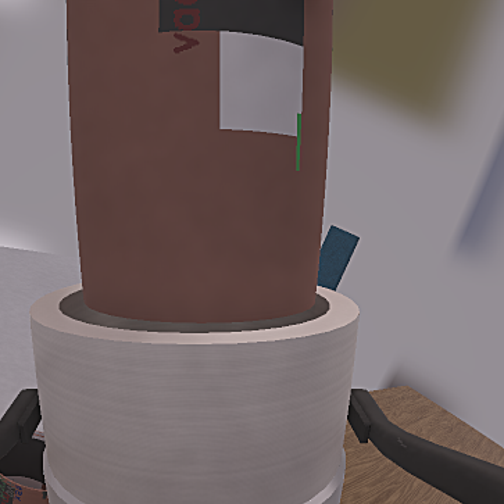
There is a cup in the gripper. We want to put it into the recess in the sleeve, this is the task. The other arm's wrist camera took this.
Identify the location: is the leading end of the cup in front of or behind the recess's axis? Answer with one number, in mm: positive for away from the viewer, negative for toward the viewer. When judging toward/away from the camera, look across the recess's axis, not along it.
1.0

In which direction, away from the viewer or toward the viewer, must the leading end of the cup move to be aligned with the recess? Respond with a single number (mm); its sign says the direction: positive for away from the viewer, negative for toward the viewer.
-1.0

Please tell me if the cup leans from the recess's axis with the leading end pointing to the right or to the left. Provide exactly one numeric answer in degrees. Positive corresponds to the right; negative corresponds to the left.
0

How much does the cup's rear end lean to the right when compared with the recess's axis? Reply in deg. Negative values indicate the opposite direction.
0

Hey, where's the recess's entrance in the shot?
(194, 296)

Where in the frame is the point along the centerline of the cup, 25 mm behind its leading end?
(199, 183)

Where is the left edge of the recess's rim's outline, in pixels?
(63, 298)

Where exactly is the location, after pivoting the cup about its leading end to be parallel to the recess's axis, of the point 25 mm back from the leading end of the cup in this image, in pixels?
(199, 183)

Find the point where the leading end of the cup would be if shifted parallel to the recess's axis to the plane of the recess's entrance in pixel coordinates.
(199, 295)
